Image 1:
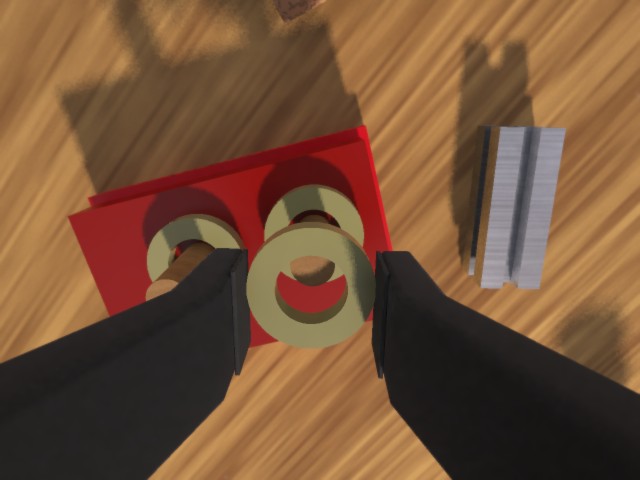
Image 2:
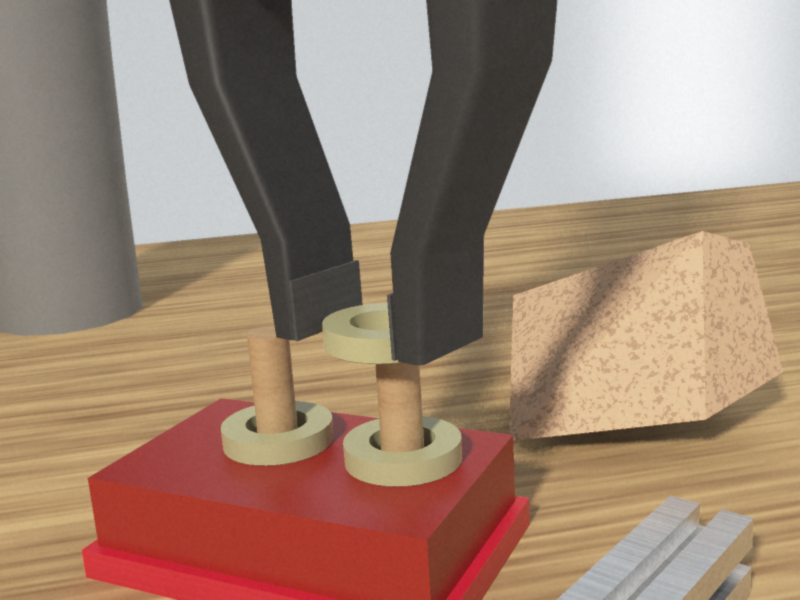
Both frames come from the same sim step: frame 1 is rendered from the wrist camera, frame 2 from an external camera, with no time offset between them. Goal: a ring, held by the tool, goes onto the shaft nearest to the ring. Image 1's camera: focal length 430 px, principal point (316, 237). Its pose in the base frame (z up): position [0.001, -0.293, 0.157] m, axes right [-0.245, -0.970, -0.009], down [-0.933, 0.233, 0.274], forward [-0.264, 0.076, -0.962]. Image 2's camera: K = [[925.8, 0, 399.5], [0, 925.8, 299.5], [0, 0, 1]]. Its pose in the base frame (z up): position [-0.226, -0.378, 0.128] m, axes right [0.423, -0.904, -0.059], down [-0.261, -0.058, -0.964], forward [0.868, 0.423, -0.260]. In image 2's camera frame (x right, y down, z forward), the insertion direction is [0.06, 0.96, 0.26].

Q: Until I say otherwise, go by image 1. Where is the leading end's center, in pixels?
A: (311, 281)

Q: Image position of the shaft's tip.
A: (312, 265)

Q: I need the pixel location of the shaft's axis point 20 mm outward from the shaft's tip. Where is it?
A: (310, 299)

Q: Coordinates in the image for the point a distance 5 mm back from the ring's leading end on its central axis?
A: (311, 288)

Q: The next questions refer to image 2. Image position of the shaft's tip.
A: (396, 343)

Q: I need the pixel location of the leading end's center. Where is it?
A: (385, 343)

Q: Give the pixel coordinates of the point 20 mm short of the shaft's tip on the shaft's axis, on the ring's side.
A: (391, 263)

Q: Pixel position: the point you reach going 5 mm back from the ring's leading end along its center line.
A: (384, 324)

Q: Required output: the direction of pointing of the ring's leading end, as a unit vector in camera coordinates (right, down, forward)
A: [0.04, 0.96, 0.27]

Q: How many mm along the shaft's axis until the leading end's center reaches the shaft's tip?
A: 0.9 mm

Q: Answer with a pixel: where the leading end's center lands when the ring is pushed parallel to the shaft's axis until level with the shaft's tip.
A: (385, 347)

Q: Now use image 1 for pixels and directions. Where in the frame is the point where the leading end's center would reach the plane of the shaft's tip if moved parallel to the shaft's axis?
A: (311, 279)

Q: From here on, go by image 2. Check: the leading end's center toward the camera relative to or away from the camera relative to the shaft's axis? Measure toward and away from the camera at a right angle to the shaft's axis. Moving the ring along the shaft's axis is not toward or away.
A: toward

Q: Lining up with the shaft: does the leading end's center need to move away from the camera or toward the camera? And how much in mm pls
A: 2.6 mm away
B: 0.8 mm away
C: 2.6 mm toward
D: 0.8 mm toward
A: A

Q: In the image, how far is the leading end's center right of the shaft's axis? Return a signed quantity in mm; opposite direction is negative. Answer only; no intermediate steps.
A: -2.6

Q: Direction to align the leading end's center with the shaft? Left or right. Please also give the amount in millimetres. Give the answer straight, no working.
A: 2.6 mm right

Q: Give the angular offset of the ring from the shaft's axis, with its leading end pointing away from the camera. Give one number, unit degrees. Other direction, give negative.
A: 0

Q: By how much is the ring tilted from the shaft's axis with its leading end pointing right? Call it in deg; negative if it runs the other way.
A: -1

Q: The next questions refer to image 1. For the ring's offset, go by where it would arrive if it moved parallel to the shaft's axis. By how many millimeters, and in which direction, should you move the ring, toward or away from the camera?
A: 3.7 mm toward the camera
